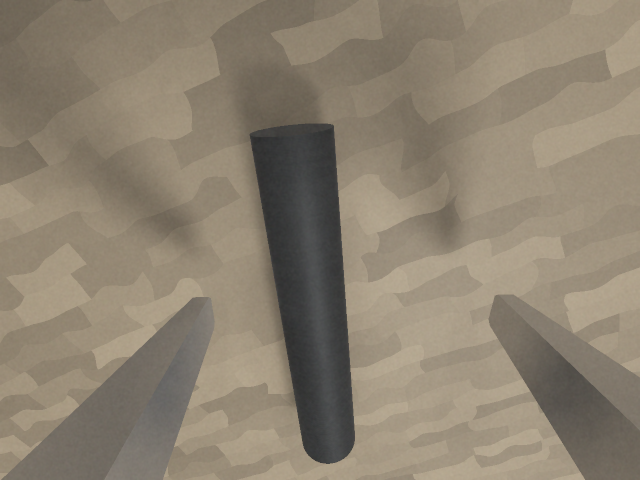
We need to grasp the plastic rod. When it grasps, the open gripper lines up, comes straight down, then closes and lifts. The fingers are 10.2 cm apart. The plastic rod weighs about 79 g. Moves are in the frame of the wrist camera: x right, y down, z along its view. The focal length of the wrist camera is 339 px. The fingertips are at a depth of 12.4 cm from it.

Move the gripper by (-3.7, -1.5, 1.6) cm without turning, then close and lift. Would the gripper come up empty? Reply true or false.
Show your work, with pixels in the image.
Open fingertips: (134, 266) and (383, 264)
Their height above the table: 0.6 cm
Way in: clear.
The fingers overlap it by 2.2 cm from their tips.
Width at the pads: 2.9 cm
Once gripped, the pads press on it head-on.
Weight: about 79 g
Center of mass: (314, 318), 2.1 cm horizontally from the middle of where it's gripped
The pads can hold that.
Answer: false

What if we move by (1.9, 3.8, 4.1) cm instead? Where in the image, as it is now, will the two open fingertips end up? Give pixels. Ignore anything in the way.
(278, 372) and (487, 369)

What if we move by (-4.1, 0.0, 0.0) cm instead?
(99, 310) and (380, 307)

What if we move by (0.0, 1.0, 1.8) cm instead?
(226, 324) and (469, 321)

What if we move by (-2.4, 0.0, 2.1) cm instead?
(172, 300) and (412, 297)

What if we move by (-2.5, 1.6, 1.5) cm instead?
(163, 341) and (412, 338)
